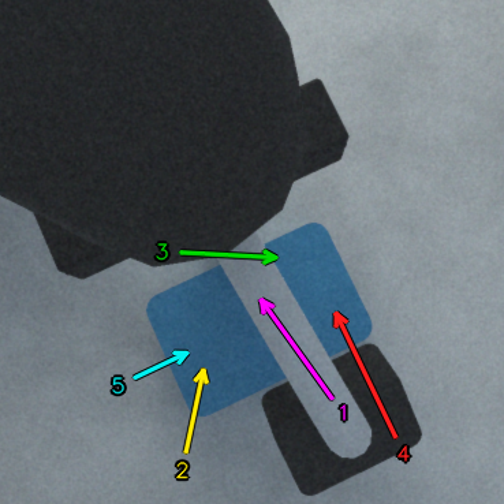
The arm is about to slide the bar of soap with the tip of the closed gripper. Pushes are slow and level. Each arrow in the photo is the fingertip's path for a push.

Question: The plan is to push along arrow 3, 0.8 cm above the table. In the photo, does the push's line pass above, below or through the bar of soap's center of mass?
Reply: Above it

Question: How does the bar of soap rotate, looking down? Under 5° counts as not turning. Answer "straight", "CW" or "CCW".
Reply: CW
